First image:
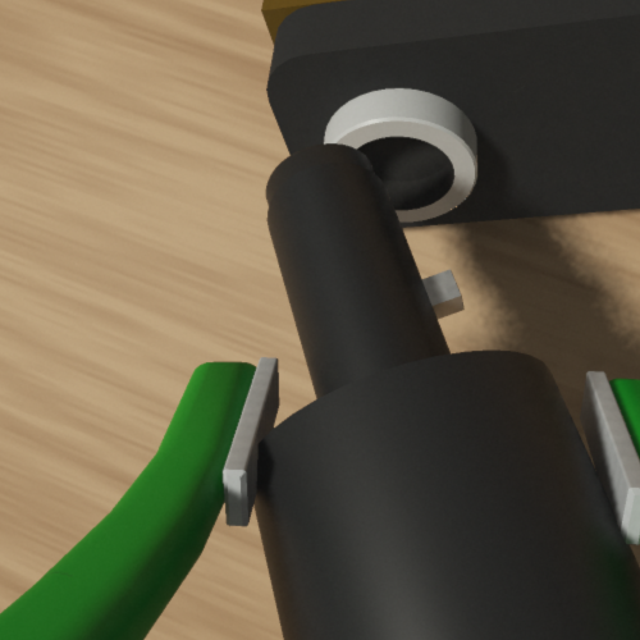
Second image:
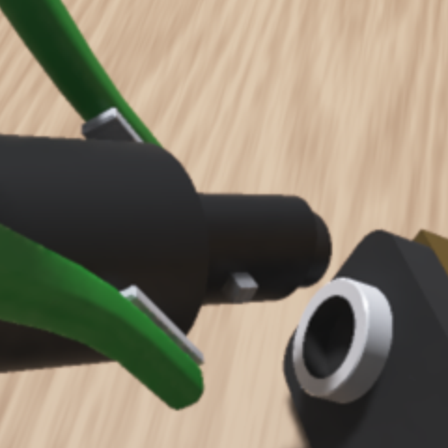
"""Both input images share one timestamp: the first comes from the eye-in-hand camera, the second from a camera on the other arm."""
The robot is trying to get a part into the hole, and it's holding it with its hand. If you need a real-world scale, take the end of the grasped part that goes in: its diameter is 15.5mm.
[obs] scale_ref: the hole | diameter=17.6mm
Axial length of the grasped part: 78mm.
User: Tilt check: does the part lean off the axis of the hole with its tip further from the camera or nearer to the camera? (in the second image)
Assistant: further
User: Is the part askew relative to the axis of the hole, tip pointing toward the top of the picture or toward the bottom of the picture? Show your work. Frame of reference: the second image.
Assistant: Tip at [305, 248]
50 mm back along its center line: [89, 253]
If it were straight, that would be at [73, 168]
The difference has a component of 76.0 px toward the bottom of the picture
At about 5.95 px/mm, that's 76.0 / 5.95 = 12.8 mm
Its rear end leans asin(12.8 / 50) = 15° that way, so its tip points toward the top of the picture
Answer: up
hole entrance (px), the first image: [399, 175]
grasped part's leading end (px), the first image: [318, 180]
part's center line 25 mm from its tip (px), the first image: [368, 329]
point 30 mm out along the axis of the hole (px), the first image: [392, 339]
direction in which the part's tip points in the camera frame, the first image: [-0.29, -0.81, 0.51]
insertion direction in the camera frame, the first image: [0.04, -0.82, 0.58]
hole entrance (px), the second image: [327, 336]
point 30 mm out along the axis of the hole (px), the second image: [202, 300]
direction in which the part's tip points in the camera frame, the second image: [0.75, -0.12, 0.65]
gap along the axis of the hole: 10.8 mm
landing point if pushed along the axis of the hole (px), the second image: [348, 263]
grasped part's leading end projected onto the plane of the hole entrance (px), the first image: [325, 124]
